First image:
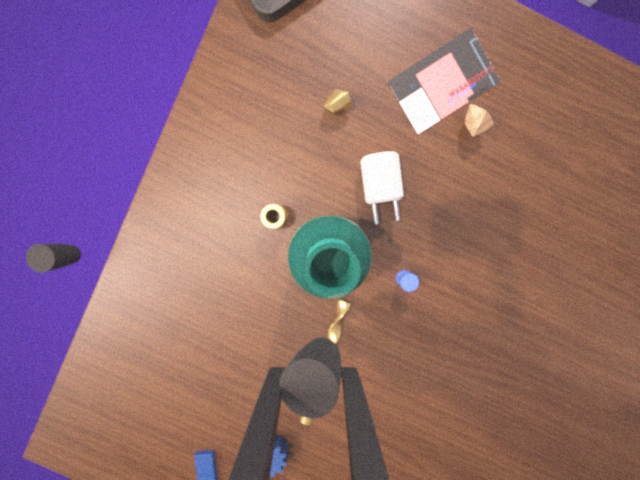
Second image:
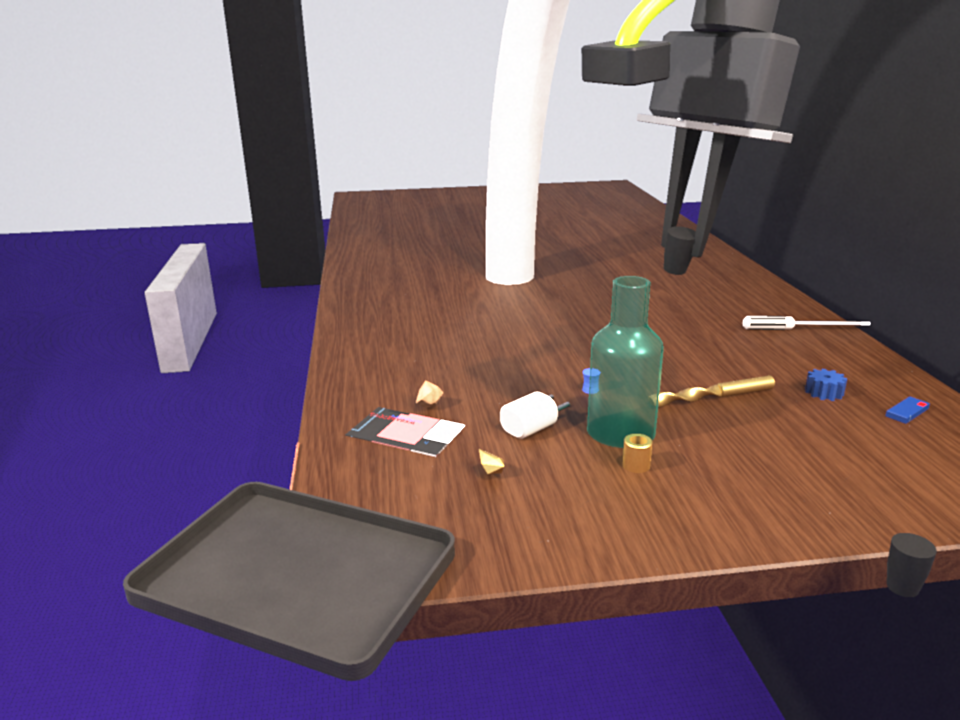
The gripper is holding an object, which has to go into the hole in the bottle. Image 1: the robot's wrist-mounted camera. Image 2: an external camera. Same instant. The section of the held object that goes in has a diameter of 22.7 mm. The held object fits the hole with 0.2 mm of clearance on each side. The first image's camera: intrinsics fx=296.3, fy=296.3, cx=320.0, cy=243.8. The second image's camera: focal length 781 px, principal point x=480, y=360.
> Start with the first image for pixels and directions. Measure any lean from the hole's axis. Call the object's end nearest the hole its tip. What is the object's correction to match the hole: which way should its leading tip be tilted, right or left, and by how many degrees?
Left, 10.4 degrees

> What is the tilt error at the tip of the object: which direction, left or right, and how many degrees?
Right, 10.4°

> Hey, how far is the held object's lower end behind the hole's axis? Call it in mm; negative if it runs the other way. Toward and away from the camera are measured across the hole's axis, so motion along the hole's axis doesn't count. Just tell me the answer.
41

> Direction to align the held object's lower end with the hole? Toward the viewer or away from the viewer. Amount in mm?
41 mm toward

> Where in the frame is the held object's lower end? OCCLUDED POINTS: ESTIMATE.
x=322, y=354

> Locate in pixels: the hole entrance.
x=332, y=271

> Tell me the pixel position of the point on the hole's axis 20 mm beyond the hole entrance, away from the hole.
x=334, y=279

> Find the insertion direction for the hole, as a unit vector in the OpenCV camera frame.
[0.00, -0.08, 1.00]

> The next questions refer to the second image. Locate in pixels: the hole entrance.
x=631, y=281

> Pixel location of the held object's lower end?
x=674, y=269

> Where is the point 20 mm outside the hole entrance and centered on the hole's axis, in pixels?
x=633, y=256

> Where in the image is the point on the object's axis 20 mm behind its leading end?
x=680, y=246

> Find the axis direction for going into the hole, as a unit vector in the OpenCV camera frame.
[0.01, 0.91, 0.41]

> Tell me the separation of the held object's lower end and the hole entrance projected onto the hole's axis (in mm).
3

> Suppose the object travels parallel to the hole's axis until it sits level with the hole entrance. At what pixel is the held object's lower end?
x=674, y=273

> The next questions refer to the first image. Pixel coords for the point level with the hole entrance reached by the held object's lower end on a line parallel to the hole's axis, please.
x=322, y=352
